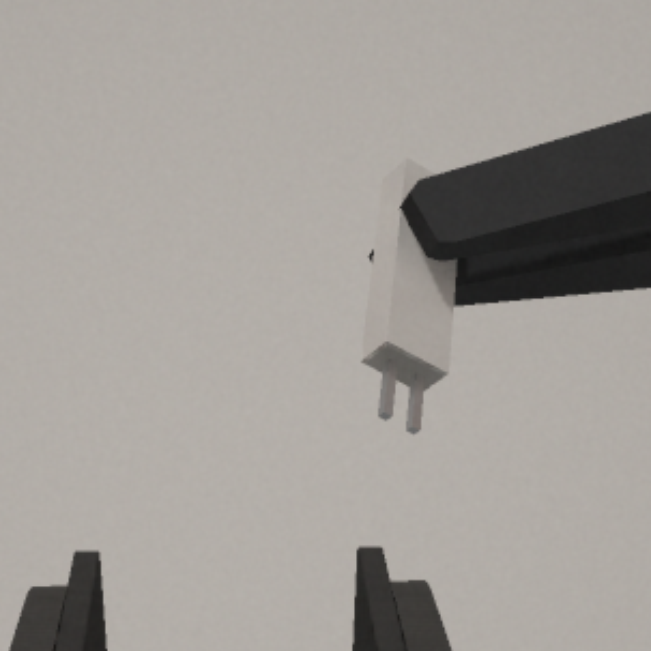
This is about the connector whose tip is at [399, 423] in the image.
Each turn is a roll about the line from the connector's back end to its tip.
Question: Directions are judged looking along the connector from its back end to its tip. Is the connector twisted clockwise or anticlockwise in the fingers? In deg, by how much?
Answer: 13° anticlockwise
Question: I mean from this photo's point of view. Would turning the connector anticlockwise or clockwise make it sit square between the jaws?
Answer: Anticlockwise
